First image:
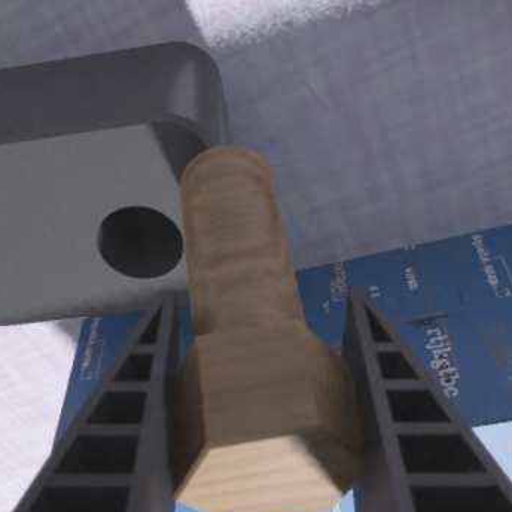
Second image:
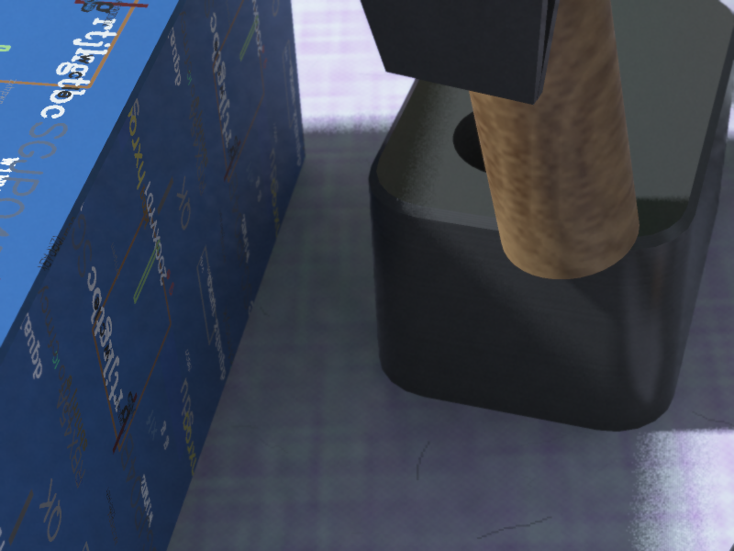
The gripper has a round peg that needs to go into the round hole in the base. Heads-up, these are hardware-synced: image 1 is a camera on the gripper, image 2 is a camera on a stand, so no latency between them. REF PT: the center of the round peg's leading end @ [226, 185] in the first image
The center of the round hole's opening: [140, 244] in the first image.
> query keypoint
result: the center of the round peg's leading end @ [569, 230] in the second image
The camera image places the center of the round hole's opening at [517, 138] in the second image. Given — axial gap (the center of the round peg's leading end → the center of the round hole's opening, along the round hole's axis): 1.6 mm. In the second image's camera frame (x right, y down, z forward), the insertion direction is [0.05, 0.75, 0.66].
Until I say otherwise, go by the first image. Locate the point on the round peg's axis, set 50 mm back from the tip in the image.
[261, 405]
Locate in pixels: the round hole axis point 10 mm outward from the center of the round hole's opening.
[134, 274]
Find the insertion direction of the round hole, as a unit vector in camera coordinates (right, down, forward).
[0.01, -0.70, 0.71]
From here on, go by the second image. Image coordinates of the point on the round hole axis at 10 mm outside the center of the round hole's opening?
[518, 77]
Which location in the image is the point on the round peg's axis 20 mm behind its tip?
[548, 106]
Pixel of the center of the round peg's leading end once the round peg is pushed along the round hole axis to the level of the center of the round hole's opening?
[569, 240]
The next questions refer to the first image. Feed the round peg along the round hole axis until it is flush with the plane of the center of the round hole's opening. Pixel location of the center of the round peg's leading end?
[226, 181]
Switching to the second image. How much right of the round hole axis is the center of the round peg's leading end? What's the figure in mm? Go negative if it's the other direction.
7.2
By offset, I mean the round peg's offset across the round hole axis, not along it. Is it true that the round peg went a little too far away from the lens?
No
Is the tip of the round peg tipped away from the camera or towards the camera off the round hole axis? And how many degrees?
away, 4°
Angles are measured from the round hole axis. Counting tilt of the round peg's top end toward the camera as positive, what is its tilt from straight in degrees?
4°
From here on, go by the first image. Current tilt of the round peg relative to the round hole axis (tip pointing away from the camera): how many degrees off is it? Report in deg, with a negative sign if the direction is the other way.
-6
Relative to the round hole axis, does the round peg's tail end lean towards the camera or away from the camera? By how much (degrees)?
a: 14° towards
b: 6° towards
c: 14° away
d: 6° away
d
